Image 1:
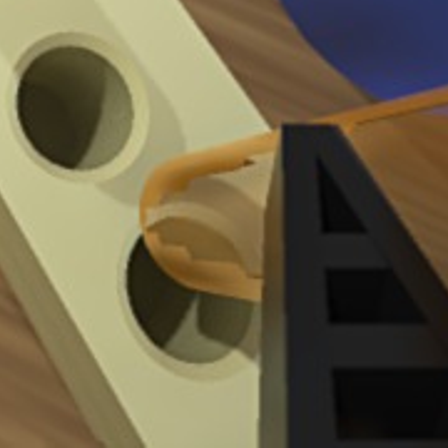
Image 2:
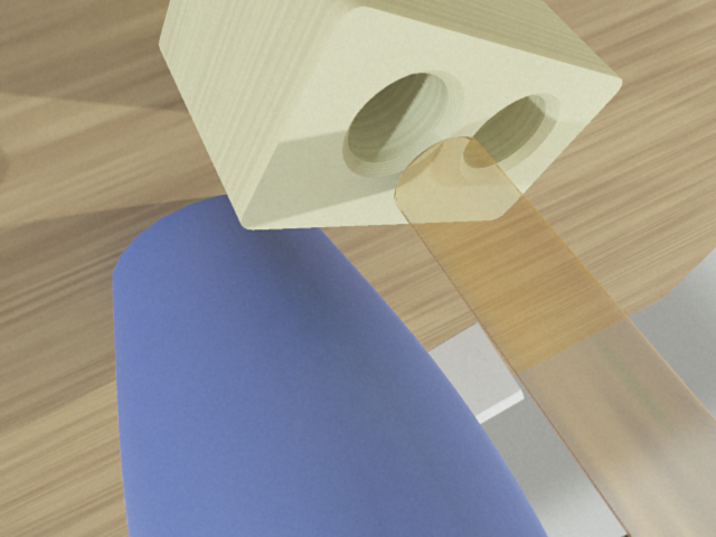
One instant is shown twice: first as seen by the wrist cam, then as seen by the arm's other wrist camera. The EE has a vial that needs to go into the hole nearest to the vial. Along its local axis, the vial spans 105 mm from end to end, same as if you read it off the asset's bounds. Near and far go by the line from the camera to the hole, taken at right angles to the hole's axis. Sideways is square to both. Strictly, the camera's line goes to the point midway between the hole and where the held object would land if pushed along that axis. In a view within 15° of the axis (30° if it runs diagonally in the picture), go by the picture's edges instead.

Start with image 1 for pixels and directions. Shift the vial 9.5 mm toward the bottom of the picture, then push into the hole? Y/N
No. Swing the vial's back end 2° away from the viewer, pivoting on its tip. Then make that move, and push it straight in.
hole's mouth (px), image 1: (193, 288)
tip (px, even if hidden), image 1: (198, 220)
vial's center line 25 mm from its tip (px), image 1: (258, 218)
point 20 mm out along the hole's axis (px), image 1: (244, 297)
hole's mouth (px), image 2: (404, 128)
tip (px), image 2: (435, 172)
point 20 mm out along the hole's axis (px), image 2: (462, 211)
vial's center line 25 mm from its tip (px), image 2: (513, 274)
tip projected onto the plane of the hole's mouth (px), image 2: (420, 152)
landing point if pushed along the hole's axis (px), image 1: (186, 220)
